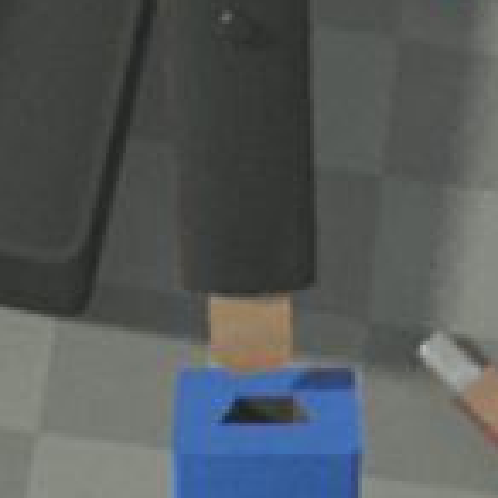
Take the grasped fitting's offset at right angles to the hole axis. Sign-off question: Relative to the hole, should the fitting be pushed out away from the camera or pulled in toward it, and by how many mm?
In toward the camera, 1.1 mm

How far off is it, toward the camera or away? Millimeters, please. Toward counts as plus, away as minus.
-1.1 mm

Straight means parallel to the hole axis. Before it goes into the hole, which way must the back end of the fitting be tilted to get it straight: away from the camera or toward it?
The back end must be tilted 5° toward the camera.

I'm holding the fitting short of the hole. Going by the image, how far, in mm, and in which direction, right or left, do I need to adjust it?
0.9 mm, right

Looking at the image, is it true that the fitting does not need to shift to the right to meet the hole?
No

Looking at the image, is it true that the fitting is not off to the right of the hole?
Yes

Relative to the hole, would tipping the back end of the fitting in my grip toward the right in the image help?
Yes
